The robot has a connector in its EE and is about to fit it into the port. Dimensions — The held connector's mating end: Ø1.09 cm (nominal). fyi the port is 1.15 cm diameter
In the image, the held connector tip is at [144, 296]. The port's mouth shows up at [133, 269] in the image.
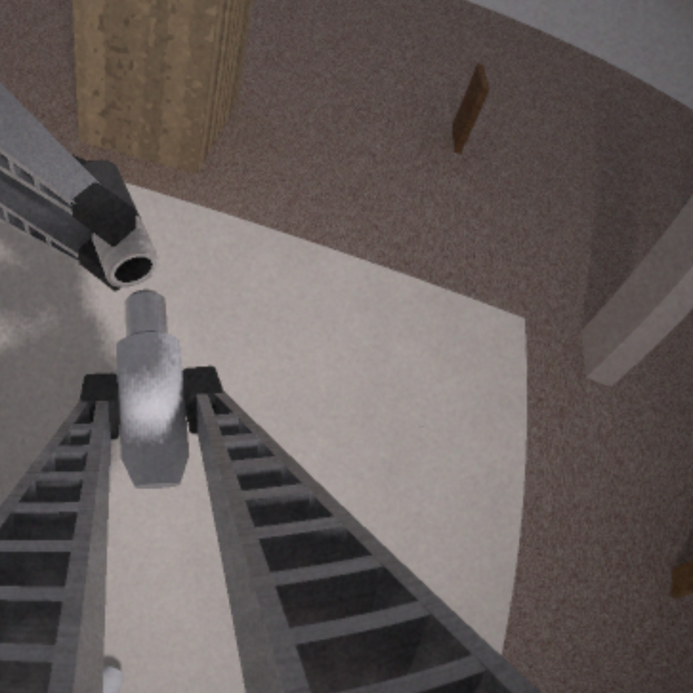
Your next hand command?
Swing the connector's back end 16.5 degrees to the right and 4.1 degrees nearer to the camera, pivoting on its tip. Shift the connector 5.9 mm further from the camera. Then push it straight in.
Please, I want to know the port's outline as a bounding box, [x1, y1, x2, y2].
[114, 256, 152, 282]
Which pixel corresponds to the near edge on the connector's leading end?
[141, 289]
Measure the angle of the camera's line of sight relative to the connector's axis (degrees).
63.5 degrees
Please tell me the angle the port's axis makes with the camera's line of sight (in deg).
55.2 degrees
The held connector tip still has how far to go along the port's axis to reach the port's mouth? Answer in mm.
13.4 mm
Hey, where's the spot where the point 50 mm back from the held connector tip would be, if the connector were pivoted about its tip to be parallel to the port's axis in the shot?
[215, 467]
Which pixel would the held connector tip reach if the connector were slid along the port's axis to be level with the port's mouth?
[129, 258]
